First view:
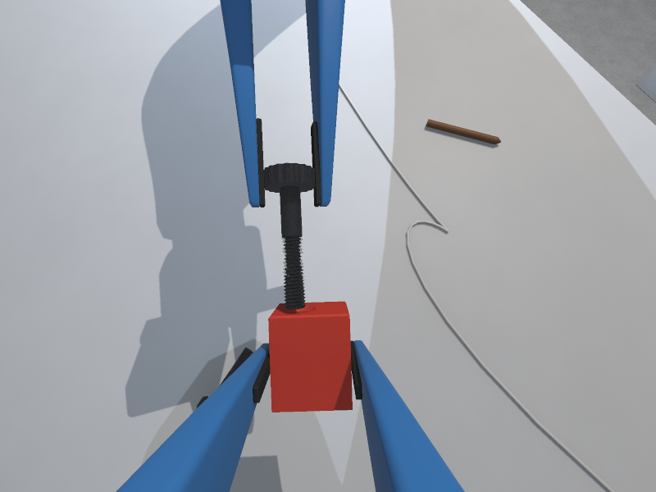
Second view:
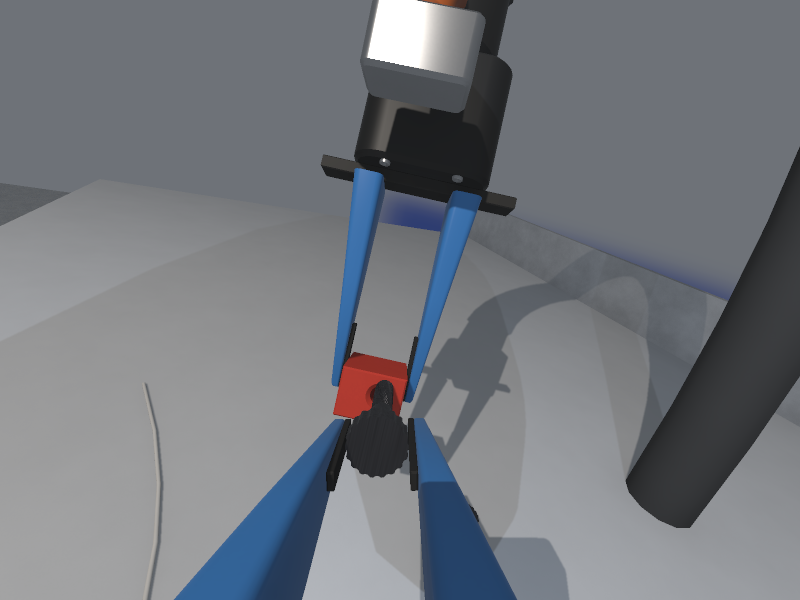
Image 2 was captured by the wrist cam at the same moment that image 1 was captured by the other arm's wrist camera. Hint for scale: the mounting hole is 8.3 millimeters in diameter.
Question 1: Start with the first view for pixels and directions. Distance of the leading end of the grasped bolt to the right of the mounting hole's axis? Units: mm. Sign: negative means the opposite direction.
-2
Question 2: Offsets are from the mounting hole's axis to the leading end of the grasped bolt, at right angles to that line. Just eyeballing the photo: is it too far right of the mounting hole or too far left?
It's too far left.
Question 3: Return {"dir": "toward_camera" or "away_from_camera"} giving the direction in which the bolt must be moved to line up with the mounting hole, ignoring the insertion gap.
{"dir": "away_from_camera"}
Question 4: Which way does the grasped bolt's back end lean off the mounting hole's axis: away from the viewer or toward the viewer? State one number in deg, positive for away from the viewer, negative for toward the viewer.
+3
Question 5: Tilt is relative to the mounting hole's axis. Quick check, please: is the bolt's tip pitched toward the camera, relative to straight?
Yes
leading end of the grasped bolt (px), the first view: (295, 307)
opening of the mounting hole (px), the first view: (300, 309)
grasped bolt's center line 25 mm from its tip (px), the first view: (292, 240)
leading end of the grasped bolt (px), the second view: (384, 388)
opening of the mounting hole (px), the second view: (378, 396)
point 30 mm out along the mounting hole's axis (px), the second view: (373, 422)
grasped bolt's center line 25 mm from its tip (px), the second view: (381, 411)
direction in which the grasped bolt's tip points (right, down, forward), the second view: [0.00, -0.10, 1.00]
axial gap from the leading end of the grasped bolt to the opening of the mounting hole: 2 mm
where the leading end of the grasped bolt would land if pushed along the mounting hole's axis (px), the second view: (384, 387)
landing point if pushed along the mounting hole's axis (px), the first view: (295, 312)
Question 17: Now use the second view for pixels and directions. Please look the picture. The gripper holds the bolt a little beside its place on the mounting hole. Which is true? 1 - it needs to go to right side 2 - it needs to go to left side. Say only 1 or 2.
2
